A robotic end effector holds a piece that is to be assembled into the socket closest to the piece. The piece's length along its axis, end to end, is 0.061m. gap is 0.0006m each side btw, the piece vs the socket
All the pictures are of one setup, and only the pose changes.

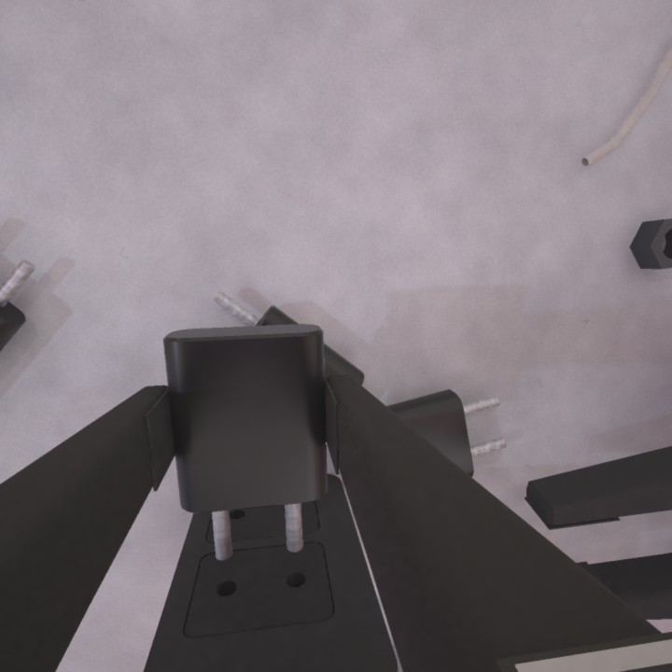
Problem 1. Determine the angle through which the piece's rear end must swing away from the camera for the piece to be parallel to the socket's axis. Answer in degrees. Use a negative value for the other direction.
0

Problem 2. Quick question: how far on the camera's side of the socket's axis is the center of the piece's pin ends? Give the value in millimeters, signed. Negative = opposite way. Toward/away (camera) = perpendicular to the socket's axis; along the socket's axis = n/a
0.0

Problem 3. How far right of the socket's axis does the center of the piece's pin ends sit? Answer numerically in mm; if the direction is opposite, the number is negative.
0.0

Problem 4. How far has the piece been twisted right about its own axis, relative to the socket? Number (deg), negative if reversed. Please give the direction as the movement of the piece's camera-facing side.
0
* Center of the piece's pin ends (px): (259, 552)

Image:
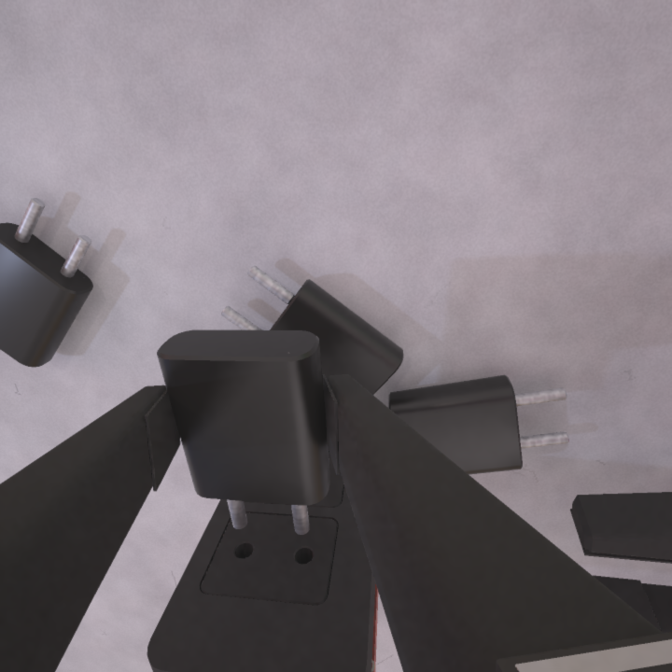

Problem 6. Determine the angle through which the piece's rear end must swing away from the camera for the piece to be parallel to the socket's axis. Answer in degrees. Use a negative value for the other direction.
2

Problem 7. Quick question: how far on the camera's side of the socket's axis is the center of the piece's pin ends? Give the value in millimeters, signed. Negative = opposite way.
0.2

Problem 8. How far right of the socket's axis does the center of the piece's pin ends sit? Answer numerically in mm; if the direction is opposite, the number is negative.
0.4

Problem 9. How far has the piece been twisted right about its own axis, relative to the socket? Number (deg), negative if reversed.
-1
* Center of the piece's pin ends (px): (271, 526)

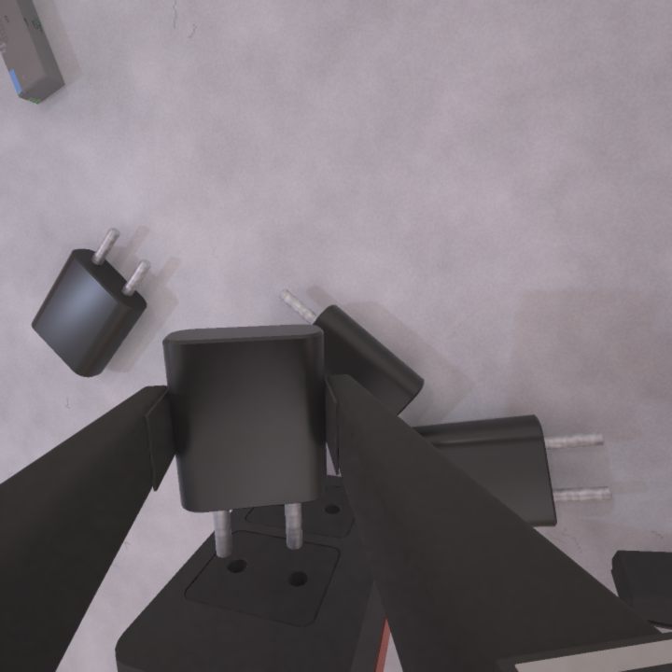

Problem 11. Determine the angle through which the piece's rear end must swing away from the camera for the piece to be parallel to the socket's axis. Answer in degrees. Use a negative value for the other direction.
2

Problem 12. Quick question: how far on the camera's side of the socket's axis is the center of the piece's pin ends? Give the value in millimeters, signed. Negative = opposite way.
3.0

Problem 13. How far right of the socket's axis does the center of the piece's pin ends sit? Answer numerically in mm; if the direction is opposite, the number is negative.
-1.5

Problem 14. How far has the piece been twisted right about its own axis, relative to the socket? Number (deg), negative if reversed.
24
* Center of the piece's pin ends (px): (260, 549)

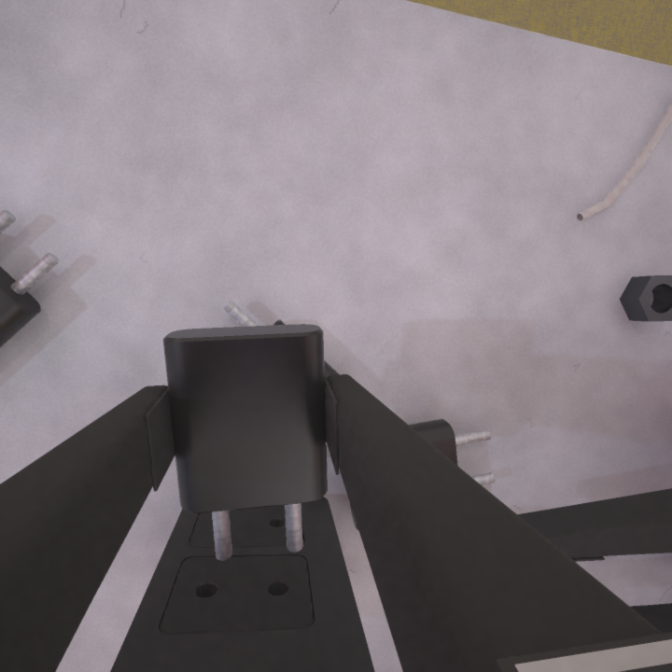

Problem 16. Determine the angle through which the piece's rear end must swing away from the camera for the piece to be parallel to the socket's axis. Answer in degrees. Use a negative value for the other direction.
5

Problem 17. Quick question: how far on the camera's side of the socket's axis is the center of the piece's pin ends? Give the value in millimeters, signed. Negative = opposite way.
-0.2

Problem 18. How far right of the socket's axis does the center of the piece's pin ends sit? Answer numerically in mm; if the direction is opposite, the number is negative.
4.1

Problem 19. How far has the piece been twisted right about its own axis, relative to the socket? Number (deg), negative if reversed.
0
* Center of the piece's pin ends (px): (259, 552)

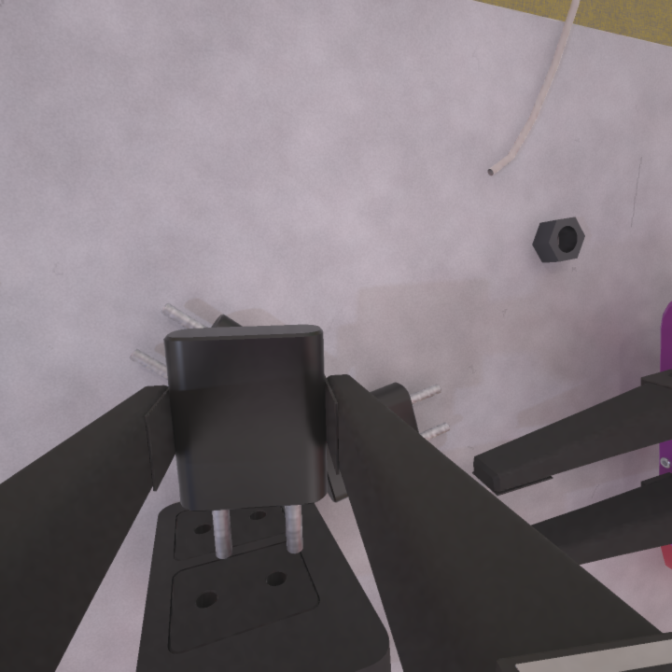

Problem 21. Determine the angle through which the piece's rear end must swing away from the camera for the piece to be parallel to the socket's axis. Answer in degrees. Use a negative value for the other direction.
3

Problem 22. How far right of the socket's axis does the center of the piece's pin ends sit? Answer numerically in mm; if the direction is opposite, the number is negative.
5.8

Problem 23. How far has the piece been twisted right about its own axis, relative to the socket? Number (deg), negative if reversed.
-14
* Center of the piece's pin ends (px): (260, 552)

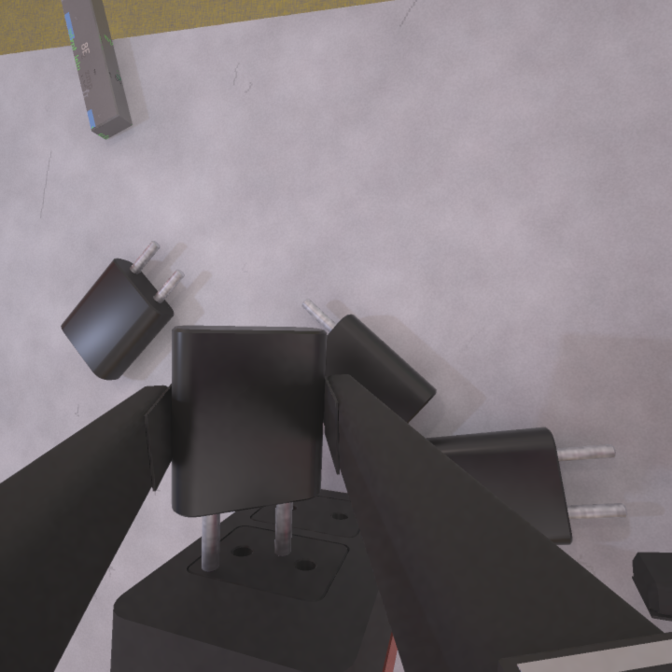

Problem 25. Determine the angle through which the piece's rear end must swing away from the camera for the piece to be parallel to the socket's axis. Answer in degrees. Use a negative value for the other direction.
6

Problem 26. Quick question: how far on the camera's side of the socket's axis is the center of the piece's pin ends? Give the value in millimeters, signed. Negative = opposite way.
4.6

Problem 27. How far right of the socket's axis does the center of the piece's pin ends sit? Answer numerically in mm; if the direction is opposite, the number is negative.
-6.7

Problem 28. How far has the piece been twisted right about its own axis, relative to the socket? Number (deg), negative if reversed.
40
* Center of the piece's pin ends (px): (247, 560)

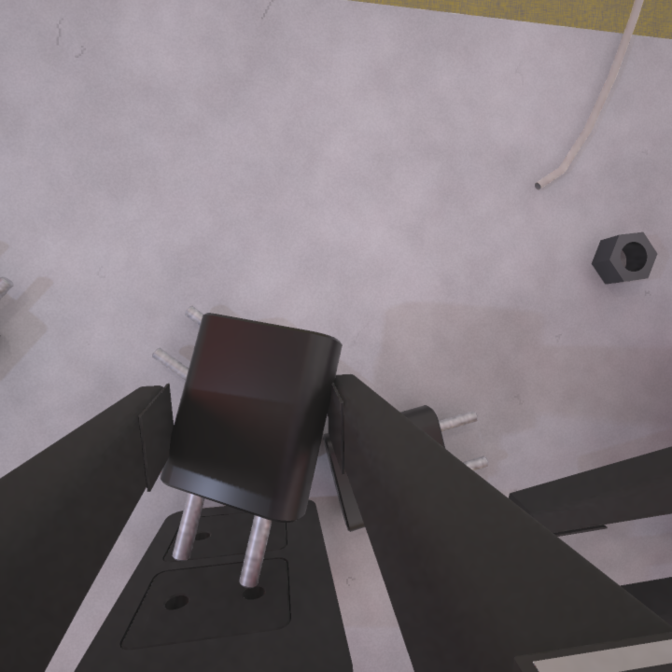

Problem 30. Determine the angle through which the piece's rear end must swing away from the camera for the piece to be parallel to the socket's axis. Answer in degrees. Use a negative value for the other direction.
-3

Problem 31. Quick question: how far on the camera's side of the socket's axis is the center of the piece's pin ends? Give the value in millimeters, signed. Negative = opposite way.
4.5

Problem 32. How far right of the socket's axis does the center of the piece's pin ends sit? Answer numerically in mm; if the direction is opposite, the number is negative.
-0.2

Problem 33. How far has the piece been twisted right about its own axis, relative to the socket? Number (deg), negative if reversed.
-24
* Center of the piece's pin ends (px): (213, 570)

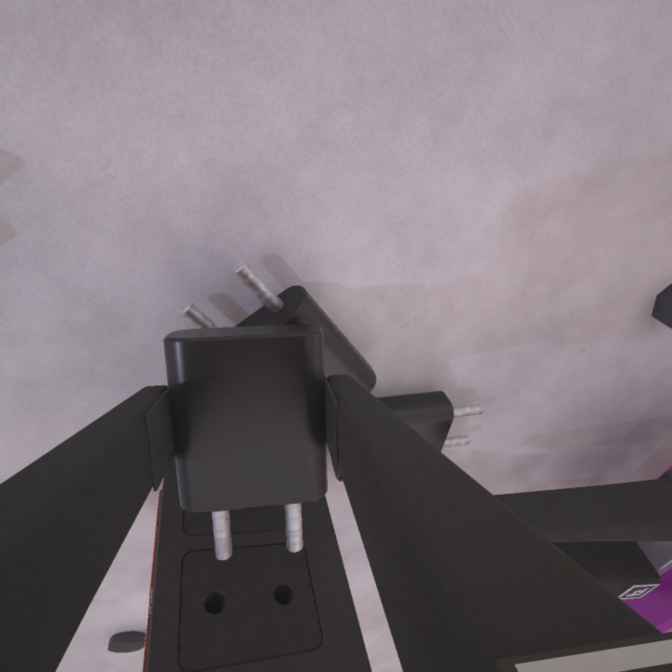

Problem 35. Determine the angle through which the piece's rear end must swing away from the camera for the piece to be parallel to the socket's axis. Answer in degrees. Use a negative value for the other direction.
-19

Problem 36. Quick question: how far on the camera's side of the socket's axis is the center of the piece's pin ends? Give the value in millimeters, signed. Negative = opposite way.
-5.1

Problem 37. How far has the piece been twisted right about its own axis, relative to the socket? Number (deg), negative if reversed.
-10
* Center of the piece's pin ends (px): (259, 552)
